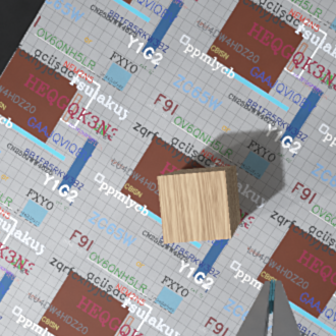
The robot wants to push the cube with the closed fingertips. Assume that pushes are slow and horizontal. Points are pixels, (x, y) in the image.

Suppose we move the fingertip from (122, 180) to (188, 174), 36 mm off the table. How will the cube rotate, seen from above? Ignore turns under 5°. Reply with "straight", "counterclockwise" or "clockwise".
clockwise
